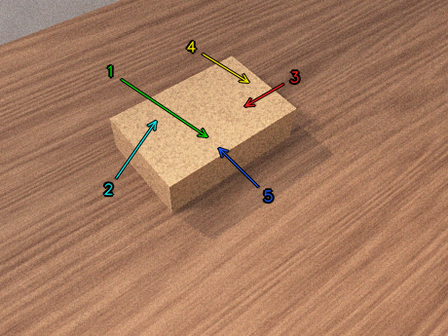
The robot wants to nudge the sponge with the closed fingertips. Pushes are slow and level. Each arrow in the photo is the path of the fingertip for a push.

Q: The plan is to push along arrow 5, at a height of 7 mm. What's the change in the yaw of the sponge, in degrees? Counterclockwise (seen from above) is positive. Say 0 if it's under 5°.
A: 0
